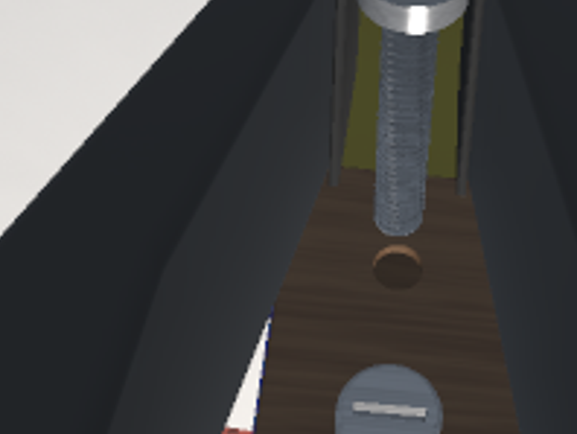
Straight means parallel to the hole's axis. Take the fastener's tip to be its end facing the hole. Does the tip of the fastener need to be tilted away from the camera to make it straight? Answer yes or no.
yes

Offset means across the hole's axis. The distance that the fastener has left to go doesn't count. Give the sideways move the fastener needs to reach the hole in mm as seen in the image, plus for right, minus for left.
+1 mm

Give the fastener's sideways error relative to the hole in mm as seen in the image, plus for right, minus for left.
-1 mm

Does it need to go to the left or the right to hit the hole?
right

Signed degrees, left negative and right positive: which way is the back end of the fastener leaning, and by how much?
-3°

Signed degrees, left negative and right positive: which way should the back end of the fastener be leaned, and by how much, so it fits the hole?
+3°
